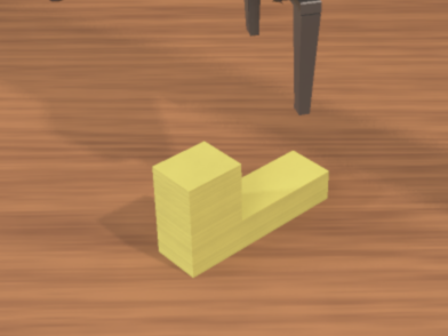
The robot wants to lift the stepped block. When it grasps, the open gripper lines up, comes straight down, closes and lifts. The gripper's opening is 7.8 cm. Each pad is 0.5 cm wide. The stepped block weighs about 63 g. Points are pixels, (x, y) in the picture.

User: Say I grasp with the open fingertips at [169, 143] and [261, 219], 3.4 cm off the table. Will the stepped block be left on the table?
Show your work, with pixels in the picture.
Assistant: Way in: clear.
The fingers overlap it by 1.7 cm from their tips.
Width at the pads: 2.6 cm
Once gripped, the pads press on it head-on.
Weight: about 63 g
Center of mass: [228, 204], 0.5 cm horizontally from the middle of where it's gripped
The pads can hold that.
Answer: No.
